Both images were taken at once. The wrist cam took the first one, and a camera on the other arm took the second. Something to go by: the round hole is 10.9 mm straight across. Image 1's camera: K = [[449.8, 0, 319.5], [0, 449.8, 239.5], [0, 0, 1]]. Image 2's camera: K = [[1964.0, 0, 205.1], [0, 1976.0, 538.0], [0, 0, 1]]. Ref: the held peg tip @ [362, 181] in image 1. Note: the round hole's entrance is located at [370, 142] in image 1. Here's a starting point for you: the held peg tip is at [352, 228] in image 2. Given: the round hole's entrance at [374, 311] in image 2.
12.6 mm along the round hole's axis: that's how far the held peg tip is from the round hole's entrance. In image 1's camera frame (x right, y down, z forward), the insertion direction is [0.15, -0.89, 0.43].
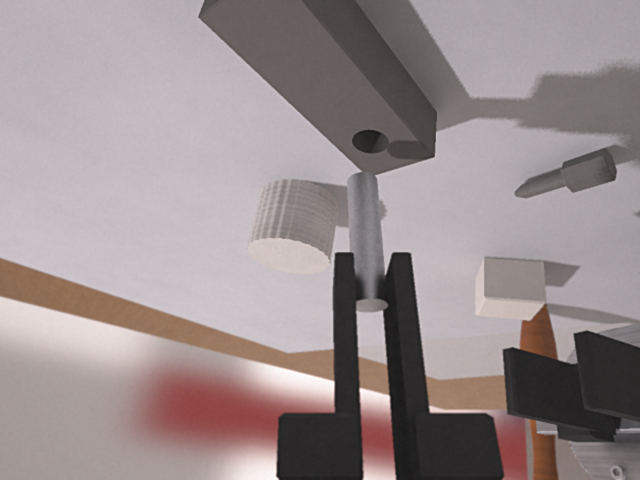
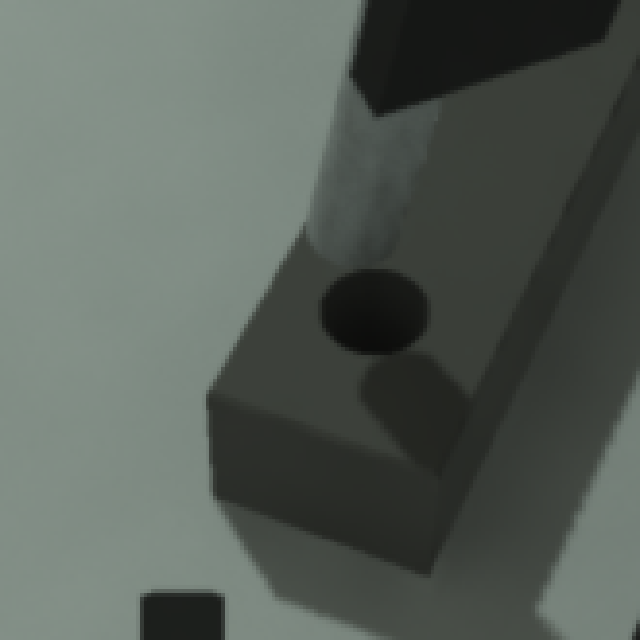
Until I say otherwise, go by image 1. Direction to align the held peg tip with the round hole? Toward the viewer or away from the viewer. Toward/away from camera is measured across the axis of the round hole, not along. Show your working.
Image 1: tip at [362, 181], round hole at [370, 142]
Image 2: tip at [352, 228], round hole at [374, 311]
Let g be the gap along the axis, d the offset away from image 1's camera, and s the offset to the right in image 1
s ≈ -0.9 mm
In image 1 it looks 11.3 mm out along the axis: 0.78 g + 0.63 d = 11.3
In image 2 it looks 7.5 mm out along the axis: 0.62 g - 0.41 d - 0.66 s = 7.5
Solving: g = 12.6 mm, d = 2.3 mm
=> Toward
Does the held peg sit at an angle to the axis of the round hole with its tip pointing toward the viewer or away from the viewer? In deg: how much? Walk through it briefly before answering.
Tip at [362, 181]
30 mm back along its center line: [367, 275]
If it were straight, that would be at [349, 278]
The difference has a component of 3.6 px toward the viewer
At about 1.45 px/mm, that's 3.6 / 1.45 = 2.5 mm
Its tail end leans asin(2.5 / 30) = 5° that way, so its tip points away from the viewer
=> Away, 5 deg
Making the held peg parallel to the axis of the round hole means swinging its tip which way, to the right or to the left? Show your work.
Tip at [362, 181]
30 mm back along its center line: [367, 275]
If it were straight, that would be at [349, 278]
The difference has a component of 17.7 px to the right
At about 3.94 px/mm, that's 17.7 / 3.94 = 4.5 mm
Its tail end leans asin(4.5 / 30) = 9° that way, so its tip points to the left
=> Right
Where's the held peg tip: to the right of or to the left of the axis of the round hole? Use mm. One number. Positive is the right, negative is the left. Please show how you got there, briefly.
Tip at [362, 181], round hole at [370, 142]
Gap along the axis ≈ 12.6 mm
Pushed straight in, it lands at [366, 146]
Its miss has a component of 3.0 px to the left
Scale that way ≈ 3.38 px/mm
Offset = 3.0 / 3.38 = 0.9 mm
=> -0.9
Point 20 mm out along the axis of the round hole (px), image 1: [363, 199]
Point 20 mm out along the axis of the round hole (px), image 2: [381, 170]
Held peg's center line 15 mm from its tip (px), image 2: [381, 126]
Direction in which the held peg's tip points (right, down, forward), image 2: [-0.10, 0.44, 0.89]
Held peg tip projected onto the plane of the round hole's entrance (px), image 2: [349, 314]
